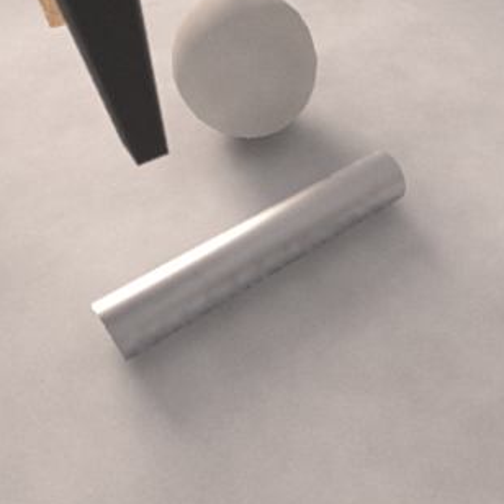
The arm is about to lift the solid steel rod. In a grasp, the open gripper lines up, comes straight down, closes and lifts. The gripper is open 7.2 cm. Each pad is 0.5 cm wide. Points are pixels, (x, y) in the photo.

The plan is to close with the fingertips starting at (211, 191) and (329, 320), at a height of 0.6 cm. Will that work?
Yes.
